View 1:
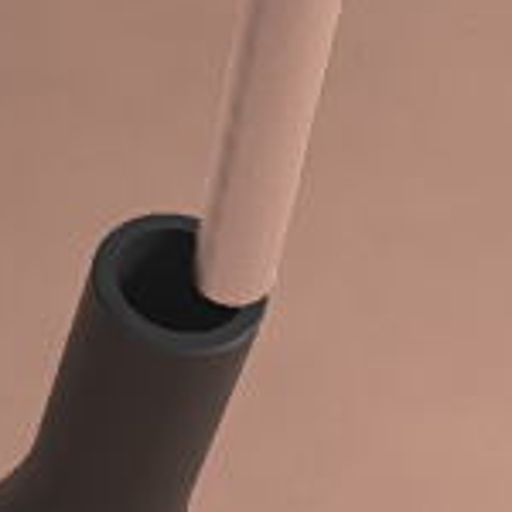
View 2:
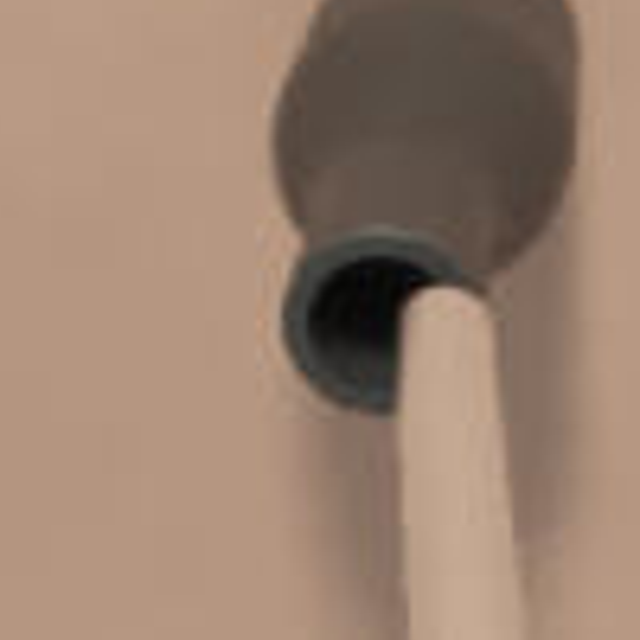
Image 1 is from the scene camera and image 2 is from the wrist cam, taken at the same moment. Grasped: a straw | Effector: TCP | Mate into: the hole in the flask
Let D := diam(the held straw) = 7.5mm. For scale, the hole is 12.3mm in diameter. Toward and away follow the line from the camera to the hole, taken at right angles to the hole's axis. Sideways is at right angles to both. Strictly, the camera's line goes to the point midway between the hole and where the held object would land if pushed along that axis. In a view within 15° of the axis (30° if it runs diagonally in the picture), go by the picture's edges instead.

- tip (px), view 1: (232, 270)
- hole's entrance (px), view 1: (180, 280)
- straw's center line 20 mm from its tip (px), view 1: (261, 136)
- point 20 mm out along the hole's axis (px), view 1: (232, 139)
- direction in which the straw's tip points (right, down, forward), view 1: [0.01, 0.50, 0.87]
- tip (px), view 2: (443, 330)
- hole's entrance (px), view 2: (380, 323)
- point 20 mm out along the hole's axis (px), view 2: (361, 401)
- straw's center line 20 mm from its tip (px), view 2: (451, 440)
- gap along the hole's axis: 9 mm
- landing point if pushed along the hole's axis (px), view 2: (448, 296)
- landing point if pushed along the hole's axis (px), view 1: (208, 332)

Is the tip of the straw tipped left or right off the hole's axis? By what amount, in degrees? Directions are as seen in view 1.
5 degrees right

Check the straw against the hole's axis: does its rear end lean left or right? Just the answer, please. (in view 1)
left

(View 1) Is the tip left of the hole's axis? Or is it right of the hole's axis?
right

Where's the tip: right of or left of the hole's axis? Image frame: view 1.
right

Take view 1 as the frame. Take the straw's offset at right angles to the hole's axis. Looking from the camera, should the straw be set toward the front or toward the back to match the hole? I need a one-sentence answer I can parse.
It should be set toward the back.

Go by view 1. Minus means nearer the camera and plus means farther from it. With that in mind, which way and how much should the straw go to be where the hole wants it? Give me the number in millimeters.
+5 mm

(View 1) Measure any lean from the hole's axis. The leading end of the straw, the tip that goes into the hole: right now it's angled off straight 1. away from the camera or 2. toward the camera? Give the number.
1

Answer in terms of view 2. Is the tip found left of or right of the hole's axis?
right

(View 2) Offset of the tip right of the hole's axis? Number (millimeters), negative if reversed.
+5

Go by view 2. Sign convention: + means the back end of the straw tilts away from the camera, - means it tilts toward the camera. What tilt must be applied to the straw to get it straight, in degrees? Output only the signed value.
-6

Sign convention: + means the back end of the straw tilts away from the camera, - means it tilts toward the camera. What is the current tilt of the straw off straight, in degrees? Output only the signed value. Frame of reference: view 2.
+6

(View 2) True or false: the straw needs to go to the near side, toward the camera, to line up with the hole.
False

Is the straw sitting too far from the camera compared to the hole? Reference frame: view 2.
No
